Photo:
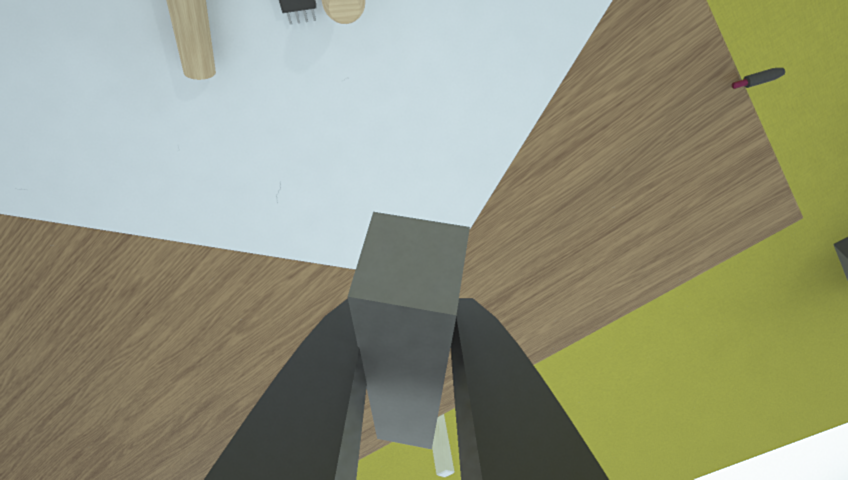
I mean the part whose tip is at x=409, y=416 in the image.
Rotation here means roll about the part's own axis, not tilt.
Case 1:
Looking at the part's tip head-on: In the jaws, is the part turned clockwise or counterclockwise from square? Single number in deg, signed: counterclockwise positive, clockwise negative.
10
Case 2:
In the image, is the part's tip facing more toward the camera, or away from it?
Away
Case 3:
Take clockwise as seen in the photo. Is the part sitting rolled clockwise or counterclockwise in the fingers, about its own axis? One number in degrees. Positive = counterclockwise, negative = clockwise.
-10
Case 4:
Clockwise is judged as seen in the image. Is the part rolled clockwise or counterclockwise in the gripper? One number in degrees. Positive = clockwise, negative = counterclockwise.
10
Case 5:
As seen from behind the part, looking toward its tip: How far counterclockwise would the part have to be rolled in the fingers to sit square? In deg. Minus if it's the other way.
10
